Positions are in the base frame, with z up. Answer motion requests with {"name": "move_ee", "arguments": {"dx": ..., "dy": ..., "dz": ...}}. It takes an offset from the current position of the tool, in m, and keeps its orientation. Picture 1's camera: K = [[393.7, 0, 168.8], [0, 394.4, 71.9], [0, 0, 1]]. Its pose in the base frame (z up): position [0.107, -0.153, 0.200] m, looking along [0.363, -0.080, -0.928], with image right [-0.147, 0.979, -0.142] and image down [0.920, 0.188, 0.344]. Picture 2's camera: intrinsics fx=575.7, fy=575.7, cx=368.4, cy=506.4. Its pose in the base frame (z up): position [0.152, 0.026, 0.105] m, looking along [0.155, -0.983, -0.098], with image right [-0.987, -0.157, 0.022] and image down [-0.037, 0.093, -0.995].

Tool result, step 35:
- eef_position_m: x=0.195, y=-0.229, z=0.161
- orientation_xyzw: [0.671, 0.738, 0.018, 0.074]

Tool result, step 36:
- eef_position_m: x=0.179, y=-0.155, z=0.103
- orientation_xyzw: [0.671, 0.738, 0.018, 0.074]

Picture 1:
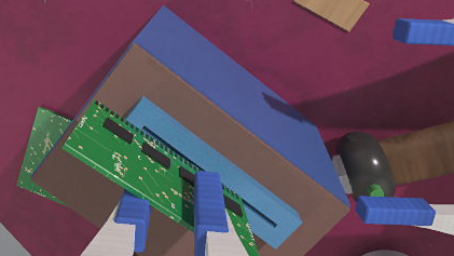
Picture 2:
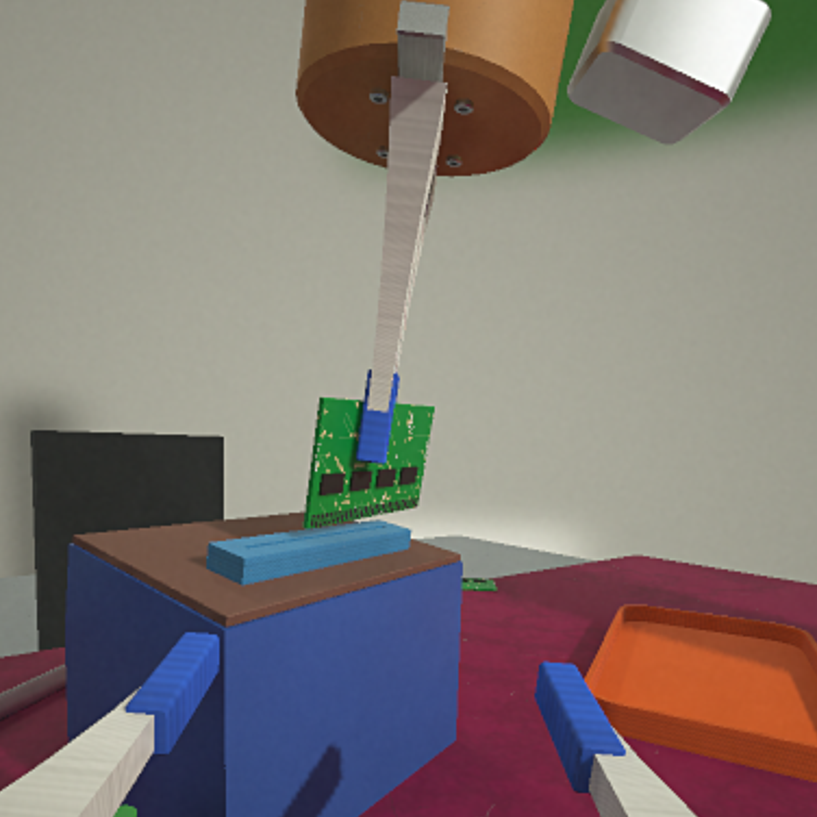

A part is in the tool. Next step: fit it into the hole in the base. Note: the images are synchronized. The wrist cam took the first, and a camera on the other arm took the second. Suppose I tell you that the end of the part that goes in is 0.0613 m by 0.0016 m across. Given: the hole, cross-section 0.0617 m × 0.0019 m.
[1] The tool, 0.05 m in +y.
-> {"name": "move_ee", "arguments": {"dx": 0.000, "dy": 0.050, "dz": 0.000}}
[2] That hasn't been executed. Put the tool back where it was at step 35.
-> {"name": "move_ee", "arguments": {"dx": 0.016, "dy": -0.074, "dz": 0.058}}
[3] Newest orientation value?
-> [0.671, 0.738, 0.018, 0.074]
